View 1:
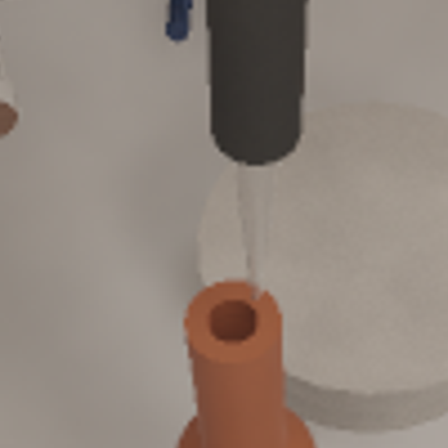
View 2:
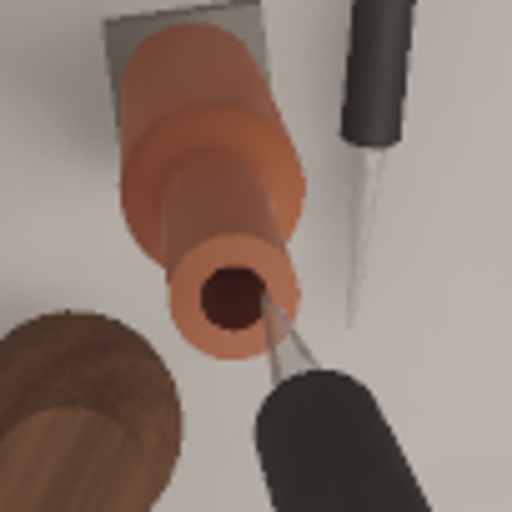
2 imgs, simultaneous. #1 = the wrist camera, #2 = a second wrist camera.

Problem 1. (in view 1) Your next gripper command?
Swing the grasped nozzle's back end 2 degrees left, pivoting on its tip. Move the grasped nozzle 3 mm left. Then slide it straight in.
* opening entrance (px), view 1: (233, 321)
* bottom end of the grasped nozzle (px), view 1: (255, 297)
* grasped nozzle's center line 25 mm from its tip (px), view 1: (256, 180)
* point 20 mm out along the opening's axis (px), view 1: (225, 235)
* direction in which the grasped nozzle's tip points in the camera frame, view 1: [-0.01, 0.38, 0.93]
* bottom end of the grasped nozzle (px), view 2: (266, 298)
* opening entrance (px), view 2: (234, 298)
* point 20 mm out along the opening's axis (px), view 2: (248, 368)
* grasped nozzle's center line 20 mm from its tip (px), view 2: (293, 368)
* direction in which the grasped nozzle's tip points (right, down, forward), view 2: [-0.03, -0.24, 0.97]
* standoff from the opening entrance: 6 mm
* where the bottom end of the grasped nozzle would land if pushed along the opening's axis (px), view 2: (261, 280)
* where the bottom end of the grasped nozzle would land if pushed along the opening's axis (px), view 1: (257, 319)

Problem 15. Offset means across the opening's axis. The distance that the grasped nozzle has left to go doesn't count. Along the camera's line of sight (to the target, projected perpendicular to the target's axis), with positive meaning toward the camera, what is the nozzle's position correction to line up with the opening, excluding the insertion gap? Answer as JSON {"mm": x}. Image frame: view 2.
{"mm": -1}

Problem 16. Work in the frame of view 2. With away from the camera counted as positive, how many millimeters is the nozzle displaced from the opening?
-1 mm
